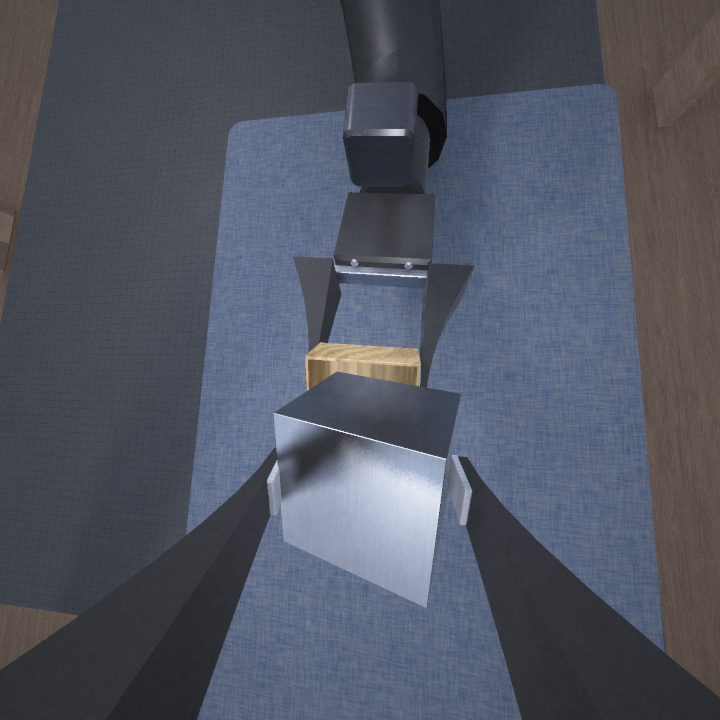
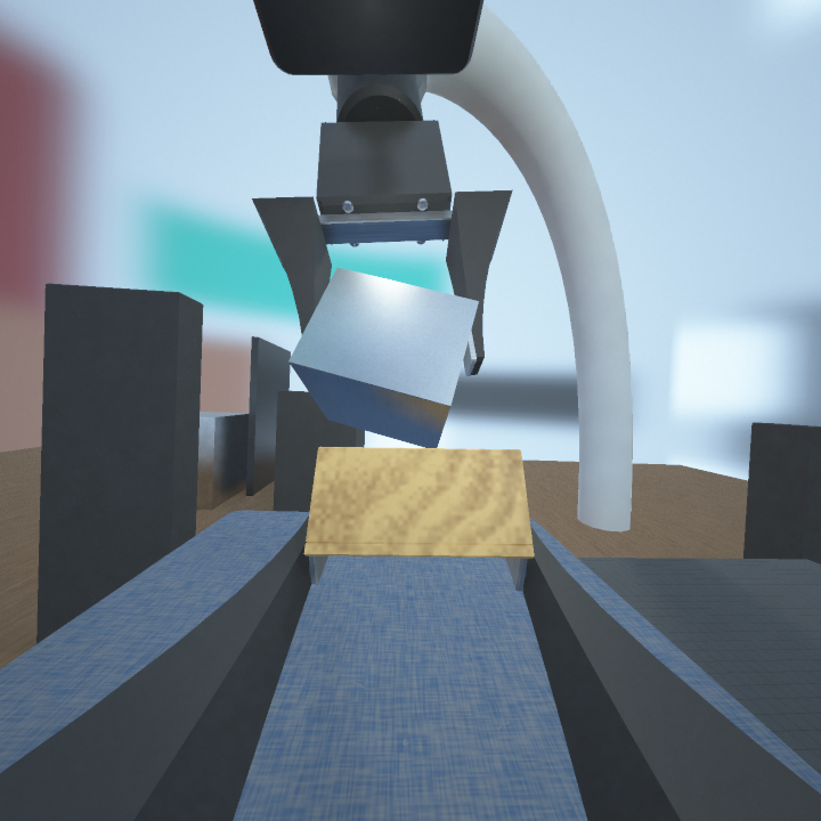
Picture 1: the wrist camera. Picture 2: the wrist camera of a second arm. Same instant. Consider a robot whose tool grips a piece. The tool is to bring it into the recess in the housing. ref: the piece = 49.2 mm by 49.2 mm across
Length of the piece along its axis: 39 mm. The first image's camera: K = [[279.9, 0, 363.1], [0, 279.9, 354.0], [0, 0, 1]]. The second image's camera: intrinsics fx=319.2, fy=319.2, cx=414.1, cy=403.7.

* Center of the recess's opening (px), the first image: x=360, y=412
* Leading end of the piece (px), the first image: x=390, y=437
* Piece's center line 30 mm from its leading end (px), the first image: x=360, y=487
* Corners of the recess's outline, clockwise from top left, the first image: x=307, y=359, x=417, y=367, x=408, y=462, x=310, y=451
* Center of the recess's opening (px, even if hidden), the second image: x=417, y=468
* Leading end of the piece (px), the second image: x=375, y=414
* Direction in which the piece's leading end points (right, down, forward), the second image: [-0.28, 0.88, -0.38]
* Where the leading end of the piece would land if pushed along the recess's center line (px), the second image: x=372, y=467
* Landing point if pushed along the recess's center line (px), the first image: x=392, y=414
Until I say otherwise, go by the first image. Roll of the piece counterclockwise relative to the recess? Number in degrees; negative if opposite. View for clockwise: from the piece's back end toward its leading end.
0
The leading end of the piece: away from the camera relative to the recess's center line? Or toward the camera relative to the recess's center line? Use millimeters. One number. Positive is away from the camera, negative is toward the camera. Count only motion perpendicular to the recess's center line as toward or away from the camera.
-2.3
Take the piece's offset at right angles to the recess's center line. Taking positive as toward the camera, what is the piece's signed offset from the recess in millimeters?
+2.3 mm
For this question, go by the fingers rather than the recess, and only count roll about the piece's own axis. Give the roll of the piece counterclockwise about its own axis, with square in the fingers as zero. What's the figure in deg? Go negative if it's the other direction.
0
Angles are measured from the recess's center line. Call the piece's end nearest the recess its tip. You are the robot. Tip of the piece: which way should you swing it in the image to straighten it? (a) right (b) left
b
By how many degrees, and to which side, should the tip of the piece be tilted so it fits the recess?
16° to the left
